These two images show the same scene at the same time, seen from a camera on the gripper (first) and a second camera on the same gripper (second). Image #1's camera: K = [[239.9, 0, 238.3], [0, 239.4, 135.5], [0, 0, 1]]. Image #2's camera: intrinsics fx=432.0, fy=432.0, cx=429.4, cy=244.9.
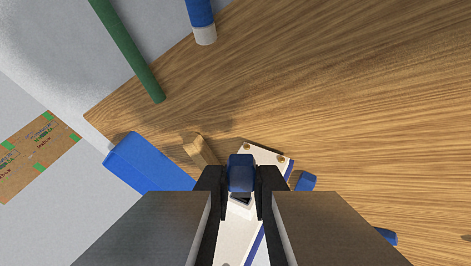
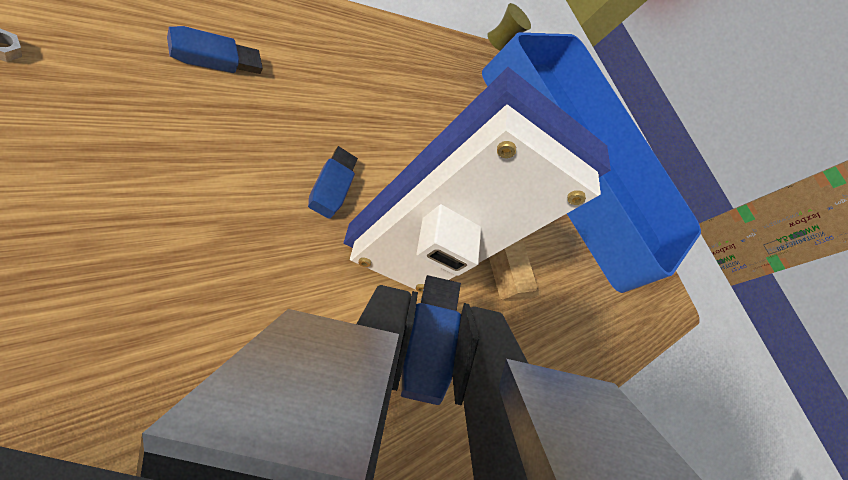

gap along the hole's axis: 10.9 mm
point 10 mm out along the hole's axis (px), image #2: [444, 284]
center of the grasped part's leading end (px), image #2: [442, 281]
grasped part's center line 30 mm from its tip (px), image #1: [241, 169]

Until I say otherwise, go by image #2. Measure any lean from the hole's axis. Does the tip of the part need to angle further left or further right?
Further left

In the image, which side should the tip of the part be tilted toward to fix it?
Left
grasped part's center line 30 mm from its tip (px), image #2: [427, 365]

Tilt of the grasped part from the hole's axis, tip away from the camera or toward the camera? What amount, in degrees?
away, 1 deg

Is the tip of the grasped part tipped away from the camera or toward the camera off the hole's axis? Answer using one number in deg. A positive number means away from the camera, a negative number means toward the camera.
+1
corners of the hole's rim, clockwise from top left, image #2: [428, 256], [437, 250], [465, 264], [456, 269]

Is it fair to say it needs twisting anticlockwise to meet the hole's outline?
No
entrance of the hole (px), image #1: [240, 197]
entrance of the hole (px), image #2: [447, 260]

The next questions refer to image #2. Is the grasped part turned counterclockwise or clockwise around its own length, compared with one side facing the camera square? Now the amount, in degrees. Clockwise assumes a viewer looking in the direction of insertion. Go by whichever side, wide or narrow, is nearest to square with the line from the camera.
clockwise, 5 deg
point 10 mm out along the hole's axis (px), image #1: [239, 190]
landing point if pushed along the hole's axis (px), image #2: [446, 255]
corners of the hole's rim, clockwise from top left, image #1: [234, 190], [250, 197], [247, 204], [230, 196]
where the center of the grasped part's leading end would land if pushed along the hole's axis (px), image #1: [242, 201]
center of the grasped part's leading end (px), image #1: [241, 194]

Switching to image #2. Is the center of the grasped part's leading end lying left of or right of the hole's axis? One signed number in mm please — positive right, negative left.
-0.5

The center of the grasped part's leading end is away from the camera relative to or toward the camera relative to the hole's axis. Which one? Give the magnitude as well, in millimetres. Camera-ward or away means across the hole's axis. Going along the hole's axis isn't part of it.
toward, 3.3 mm
